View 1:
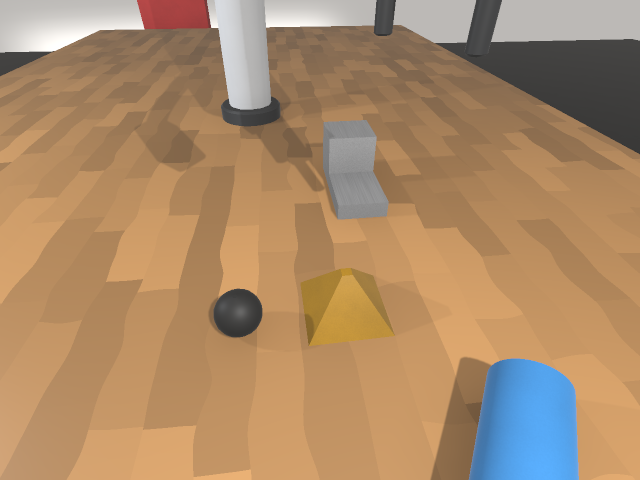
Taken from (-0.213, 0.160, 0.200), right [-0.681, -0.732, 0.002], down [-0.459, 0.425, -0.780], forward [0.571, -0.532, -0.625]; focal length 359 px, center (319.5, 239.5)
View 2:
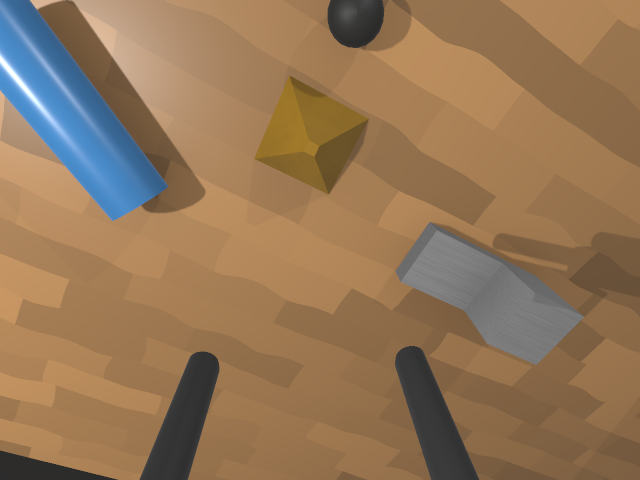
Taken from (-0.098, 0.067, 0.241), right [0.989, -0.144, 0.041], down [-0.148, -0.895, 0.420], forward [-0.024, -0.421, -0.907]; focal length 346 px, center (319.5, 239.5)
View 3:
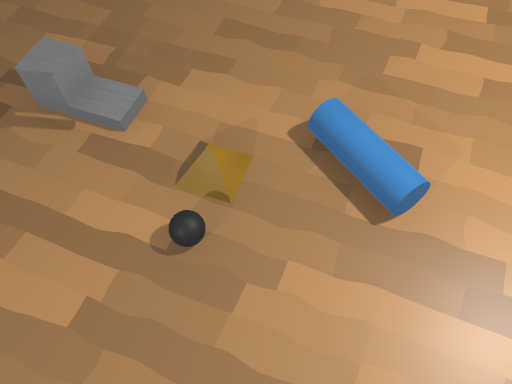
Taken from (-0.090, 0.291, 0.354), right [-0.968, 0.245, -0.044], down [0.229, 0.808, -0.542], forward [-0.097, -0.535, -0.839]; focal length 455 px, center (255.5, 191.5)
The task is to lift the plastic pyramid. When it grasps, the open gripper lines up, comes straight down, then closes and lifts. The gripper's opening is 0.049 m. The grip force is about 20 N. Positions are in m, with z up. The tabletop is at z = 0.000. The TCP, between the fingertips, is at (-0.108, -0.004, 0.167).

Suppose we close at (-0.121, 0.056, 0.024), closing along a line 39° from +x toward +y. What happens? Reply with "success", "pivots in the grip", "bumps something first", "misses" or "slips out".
misses
